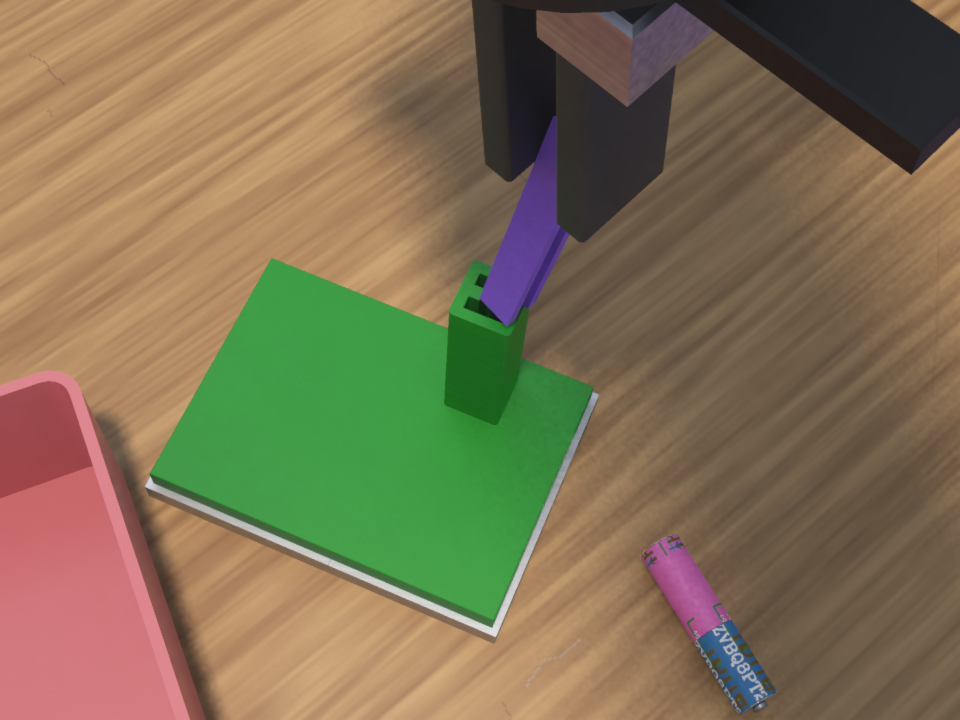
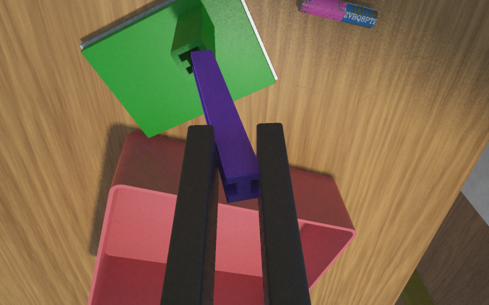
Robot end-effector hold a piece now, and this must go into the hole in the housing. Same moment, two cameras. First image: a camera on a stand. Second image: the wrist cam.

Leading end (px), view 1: x=507, y=301
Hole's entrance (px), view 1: x=491, y=297
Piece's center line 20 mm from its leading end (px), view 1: x=524, y=263
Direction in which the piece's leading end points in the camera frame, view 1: [-0.16, 0.34, 0.93]
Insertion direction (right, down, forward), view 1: [-0.04, 0.43, 0.90]
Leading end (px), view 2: x=202, y=60
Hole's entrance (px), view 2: x=193, y=60
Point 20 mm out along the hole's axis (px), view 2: x=191, y=82
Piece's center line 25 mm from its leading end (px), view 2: x=211, y=87
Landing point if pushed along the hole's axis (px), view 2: x=202, y=58
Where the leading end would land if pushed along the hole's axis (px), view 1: x=506, y=306
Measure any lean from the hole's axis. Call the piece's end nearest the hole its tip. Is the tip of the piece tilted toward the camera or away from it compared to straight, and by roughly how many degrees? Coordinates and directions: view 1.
Away from the camera, 4.5°
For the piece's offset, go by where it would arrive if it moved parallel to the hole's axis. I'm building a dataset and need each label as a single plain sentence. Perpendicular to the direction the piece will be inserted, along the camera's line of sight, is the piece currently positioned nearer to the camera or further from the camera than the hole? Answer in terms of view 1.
It is positioned nearer to the camera.
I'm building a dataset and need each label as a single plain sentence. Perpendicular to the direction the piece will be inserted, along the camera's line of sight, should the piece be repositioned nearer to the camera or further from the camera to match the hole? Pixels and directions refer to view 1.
It should be repositioned further from the camera.
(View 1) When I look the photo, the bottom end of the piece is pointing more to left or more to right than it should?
left
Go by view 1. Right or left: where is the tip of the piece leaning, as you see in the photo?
left
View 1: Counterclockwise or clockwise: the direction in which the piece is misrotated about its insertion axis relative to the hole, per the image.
clockwise
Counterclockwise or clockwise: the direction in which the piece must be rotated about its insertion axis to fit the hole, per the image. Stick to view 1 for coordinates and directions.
counterclockwise
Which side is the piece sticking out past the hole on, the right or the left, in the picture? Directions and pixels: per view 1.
right
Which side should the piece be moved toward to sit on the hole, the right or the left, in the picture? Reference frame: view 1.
left
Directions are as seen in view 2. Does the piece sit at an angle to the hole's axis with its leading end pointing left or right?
Left
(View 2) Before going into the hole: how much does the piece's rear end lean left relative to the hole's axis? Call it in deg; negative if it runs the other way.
-8.0
